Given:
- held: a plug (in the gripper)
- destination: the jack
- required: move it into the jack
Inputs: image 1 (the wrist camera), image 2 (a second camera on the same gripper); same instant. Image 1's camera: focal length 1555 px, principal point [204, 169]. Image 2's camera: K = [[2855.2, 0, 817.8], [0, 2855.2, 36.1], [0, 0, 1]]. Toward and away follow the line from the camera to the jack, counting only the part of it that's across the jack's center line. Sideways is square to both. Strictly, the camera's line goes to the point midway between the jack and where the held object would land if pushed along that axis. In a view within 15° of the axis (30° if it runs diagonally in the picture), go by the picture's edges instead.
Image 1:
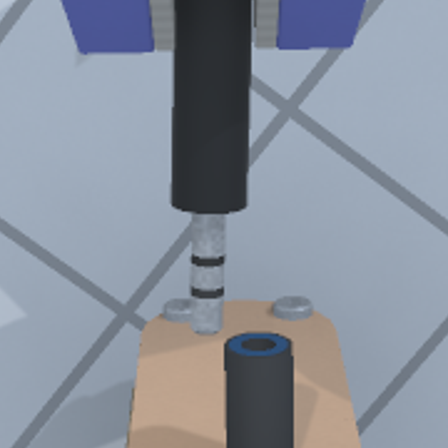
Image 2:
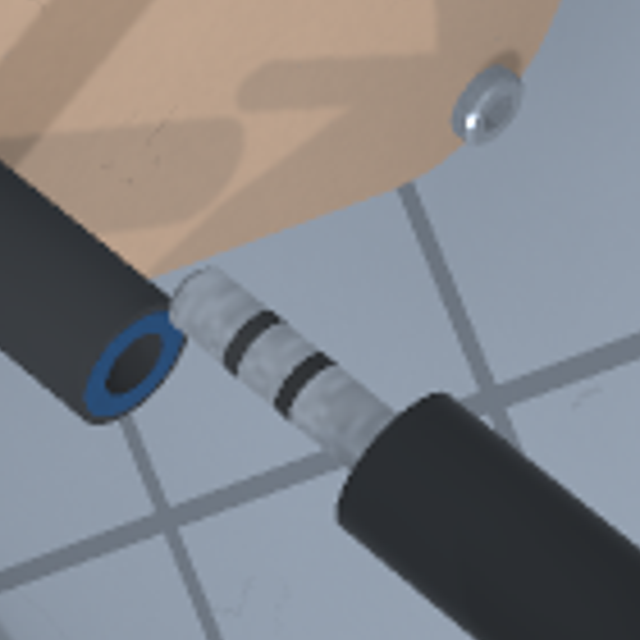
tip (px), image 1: [206, 331]
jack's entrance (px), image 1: [258, 344]
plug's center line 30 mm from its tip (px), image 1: [212, 52]
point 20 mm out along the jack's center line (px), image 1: [255, 163]
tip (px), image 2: [189, 290]
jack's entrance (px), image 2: [134, 364]
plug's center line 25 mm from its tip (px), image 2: [568, 602]
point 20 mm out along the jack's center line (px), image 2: [422, 601]
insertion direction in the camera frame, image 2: [-0.77, -0.52, 0.37]
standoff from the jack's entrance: 1.5 mm
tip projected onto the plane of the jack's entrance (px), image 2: [168, 273]
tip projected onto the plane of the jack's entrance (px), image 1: [206, 344]

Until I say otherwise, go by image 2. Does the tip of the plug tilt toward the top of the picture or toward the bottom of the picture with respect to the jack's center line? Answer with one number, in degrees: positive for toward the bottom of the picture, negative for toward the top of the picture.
-0.6

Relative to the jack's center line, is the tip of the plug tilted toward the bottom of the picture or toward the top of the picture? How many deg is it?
up, 0.6°

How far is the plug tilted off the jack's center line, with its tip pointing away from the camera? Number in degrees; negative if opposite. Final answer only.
-3.2

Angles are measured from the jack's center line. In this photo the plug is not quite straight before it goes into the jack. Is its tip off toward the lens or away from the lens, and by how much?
Toward the lens, 3.2°

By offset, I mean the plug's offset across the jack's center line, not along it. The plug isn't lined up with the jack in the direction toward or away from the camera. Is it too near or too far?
Too near

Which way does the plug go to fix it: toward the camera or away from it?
Away from the camera, 3.3 mm.

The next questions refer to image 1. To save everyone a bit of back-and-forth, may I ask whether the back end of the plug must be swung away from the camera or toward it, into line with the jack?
Toward

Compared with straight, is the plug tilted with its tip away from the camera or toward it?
It's tilted with its tip toward the camera.
